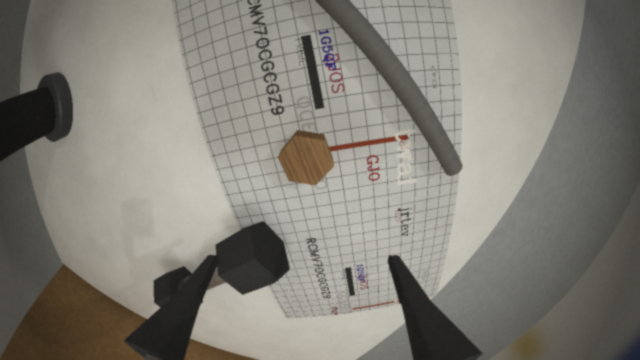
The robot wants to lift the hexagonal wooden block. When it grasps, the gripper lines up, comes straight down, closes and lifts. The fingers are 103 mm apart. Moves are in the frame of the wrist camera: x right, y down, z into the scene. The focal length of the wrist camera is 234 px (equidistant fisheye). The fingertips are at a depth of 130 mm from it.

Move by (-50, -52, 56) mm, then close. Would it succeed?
No
